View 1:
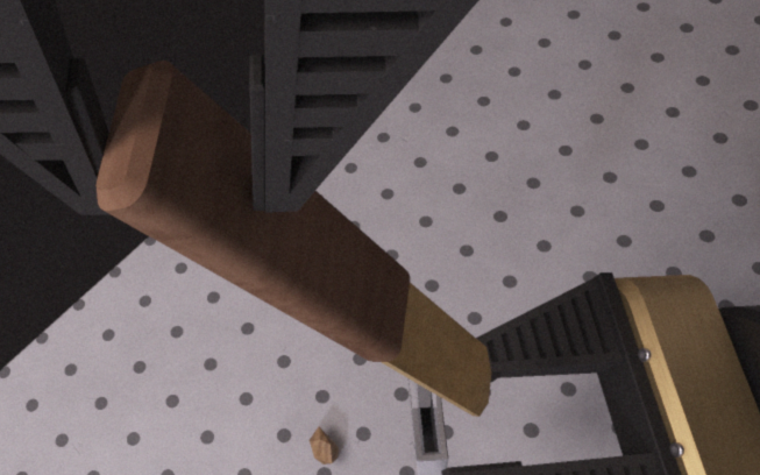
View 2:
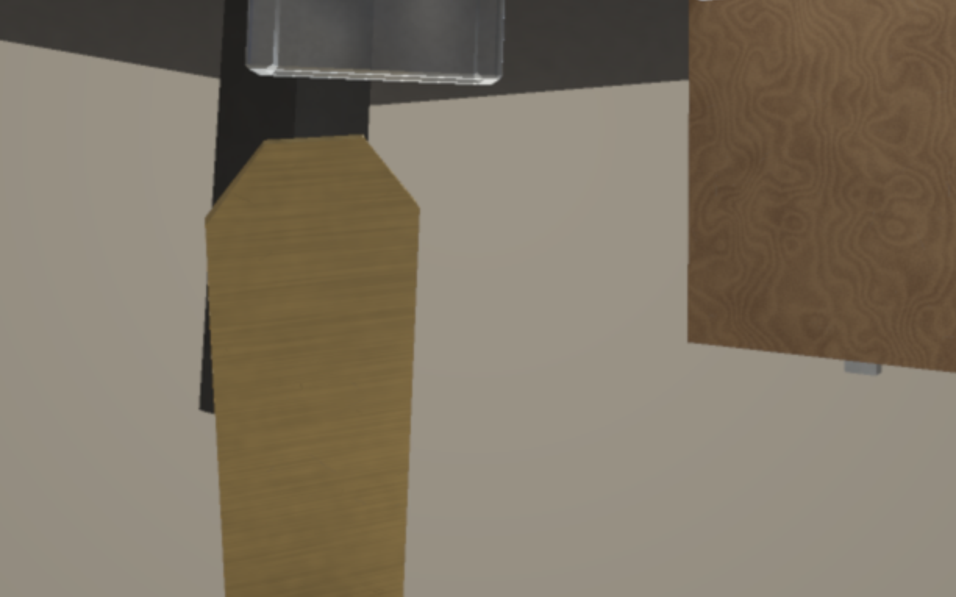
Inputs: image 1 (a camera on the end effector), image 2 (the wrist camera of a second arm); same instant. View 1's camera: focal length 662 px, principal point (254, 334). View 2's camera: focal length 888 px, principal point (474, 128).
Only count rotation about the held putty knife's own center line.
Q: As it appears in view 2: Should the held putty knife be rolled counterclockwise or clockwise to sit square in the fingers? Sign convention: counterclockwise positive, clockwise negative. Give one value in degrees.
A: -13
